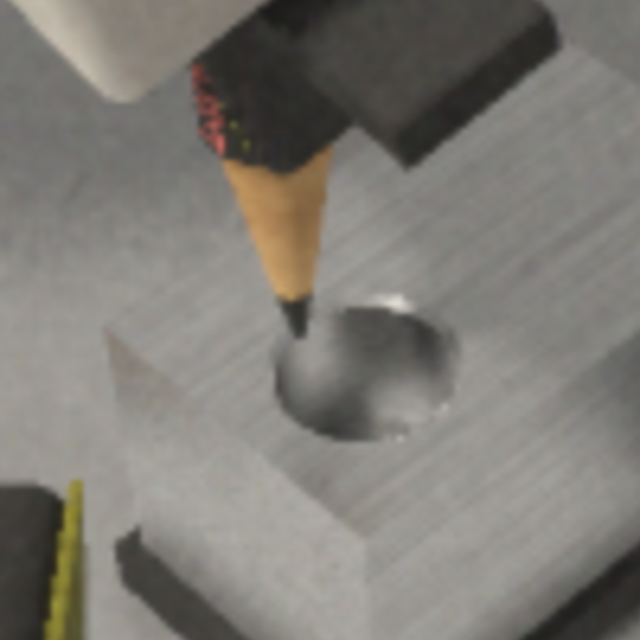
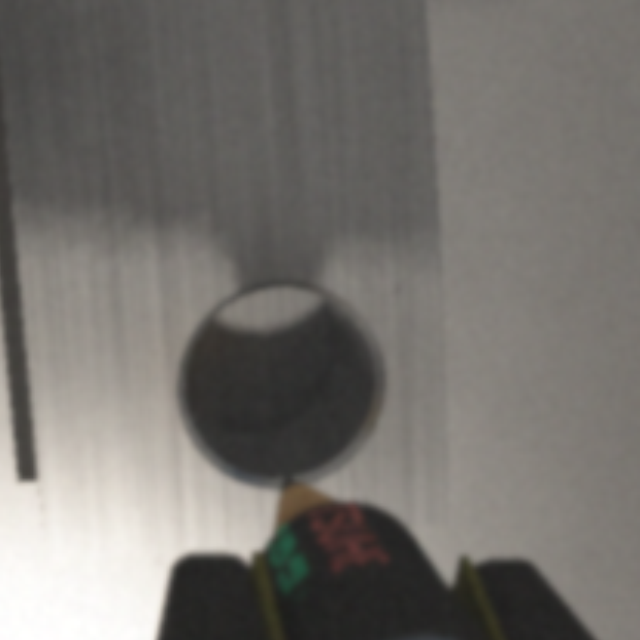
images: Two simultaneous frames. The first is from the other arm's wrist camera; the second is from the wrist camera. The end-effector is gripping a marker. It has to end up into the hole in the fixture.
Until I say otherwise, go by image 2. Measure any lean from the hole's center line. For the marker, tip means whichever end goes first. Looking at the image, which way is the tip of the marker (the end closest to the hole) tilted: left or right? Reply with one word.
right
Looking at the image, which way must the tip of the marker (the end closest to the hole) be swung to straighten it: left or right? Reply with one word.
left
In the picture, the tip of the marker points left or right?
right
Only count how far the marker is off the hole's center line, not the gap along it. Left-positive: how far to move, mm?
-1 mm
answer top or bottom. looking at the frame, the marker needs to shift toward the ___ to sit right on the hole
top
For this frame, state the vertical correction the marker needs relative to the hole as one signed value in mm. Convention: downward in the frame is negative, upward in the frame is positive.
+9 mm
